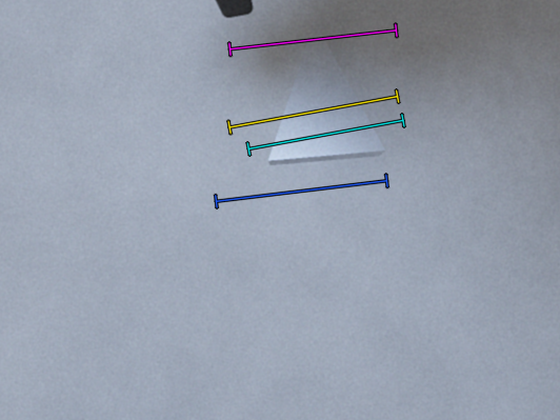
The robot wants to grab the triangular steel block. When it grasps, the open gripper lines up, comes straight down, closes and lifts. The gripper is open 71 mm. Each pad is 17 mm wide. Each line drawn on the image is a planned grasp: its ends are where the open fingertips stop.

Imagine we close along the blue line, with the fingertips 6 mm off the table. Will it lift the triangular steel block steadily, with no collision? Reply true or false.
false
